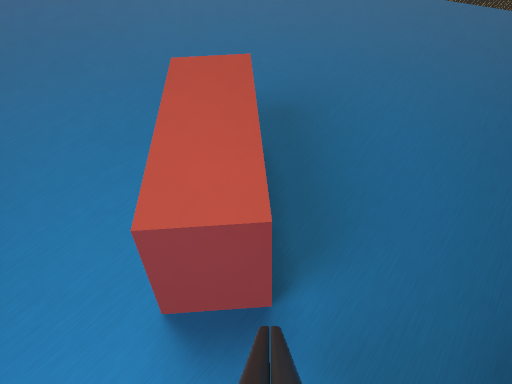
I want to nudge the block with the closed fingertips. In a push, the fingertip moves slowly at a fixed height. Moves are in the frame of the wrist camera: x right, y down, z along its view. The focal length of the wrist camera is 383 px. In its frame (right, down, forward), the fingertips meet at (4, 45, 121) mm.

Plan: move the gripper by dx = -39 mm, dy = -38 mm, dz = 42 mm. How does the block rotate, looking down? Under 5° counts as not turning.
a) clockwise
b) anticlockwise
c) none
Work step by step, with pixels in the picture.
The push goes from (269, 333) to (175, 208).
In the picture, it goes mostly up.
The center of mass is at (213, 162). Projected to the push's height, it's at (212, 155).
The push's line passes left of the center of mass.
Pushing up, left of the center of mass, turns it clockwise.
Answer: a

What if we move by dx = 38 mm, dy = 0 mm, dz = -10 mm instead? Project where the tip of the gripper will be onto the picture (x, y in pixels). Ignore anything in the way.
(404, 346)

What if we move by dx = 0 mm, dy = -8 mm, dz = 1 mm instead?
(269, 306)

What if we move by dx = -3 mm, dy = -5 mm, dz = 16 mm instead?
(259, 303)

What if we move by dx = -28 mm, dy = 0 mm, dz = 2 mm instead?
(183, 331)

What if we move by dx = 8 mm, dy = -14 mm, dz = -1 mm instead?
(296, 291)

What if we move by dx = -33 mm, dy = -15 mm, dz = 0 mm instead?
(163, 285)
